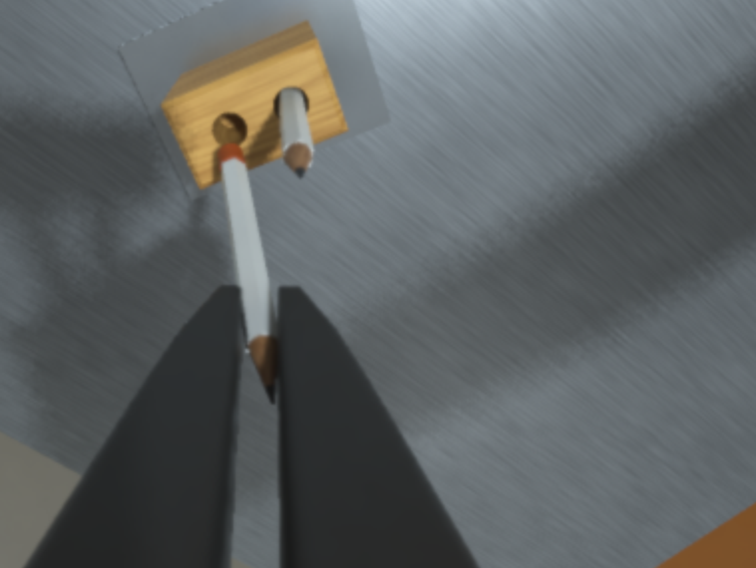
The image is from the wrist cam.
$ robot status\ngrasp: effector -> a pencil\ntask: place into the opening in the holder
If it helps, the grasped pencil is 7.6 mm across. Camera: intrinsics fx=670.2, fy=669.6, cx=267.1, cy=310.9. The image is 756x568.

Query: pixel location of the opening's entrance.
(229, 130)

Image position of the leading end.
(230, 153)

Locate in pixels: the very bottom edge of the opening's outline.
(230, 148)

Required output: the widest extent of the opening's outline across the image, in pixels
36 px

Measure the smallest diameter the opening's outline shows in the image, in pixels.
35 px

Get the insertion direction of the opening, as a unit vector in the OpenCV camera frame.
[0.00, -0.48, 0.88]

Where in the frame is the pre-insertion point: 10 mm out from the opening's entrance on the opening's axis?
(228, 138)

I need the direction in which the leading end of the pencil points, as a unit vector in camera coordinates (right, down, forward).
[-0.13, -0.67, 0.73]

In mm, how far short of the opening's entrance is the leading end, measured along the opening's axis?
Can't tell exactly when looking along the axis: roughly 0 to 22 mm. A side view would help.

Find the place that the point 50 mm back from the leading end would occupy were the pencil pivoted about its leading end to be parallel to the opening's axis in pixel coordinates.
(218, 212)

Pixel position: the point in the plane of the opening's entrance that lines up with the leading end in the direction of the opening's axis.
(231, 144)

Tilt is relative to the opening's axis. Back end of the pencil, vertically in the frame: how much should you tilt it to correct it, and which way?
13°, up

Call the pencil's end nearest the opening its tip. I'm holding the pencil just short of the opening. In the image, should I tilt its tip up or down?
Down

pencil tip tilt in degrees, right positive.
-7

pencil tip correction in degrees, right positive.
7

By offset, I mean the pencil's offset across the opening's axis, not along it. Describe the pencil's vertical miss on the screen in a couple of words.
Too far down

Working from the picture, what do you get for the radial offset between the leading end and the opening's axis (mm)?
4.5 mm
